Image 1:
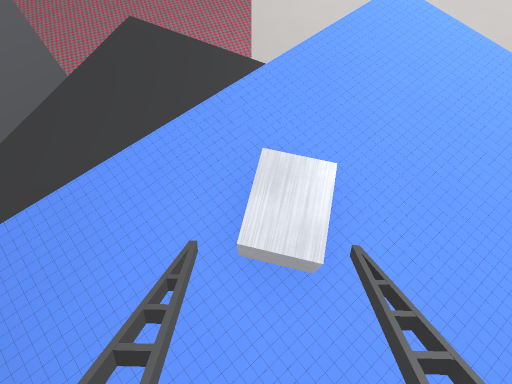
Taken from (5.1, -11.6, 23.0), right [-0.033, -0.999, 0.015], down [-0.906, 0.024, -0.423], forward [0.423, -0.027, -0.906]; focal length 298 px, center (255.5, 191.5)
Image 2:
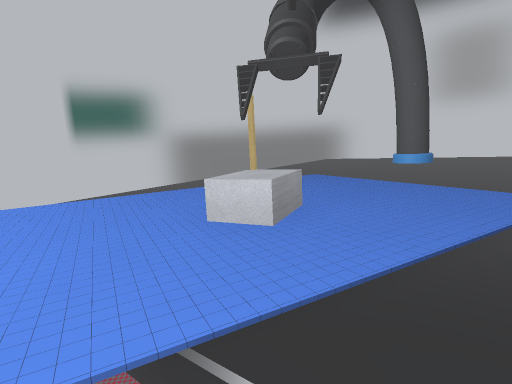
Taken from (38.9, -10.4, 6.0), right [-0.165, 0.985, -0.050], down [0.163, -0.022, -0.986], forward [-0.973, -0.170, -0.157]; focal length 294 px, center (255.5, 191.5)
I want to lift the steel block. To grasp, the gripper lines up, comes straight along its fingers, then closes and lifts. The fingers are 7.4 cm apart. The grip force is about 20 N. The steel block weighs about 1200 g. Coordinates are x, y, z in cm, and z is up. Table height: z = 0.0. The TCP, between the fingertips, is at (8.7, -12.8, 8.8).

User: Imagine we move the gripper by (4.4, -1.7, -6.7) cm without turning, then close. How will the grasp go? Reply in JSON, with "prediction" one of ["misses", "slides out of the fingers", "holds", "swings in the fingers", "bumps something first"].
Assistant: {"prediction": "swings in the fingers"}

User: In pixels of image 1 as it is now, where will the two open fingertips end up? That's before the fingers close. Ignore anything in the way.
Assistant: (237, 211) and (335, 214)

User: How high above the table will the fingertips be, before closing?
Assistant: 2.1 cm
